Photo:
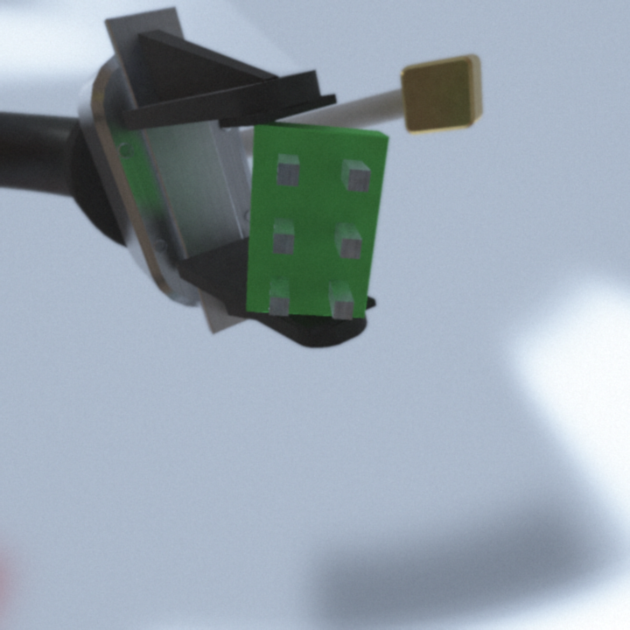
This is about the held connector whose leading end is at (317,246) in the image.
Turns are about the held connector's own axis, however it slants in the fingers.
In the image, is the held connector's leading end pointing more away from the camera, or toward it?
Toward
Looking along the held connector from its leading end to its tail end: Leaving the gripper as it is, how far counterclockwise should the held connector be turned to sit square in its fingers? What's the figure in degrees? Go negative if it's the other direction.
18
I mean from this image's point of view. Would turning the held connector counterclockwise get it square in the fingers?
Yes
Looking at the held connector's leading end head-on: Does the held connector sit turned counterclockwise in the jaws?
No
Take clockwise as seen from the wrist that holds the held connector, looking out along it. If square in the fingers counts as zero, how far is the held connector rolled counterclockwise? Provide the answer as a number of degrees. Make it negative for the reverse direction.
18
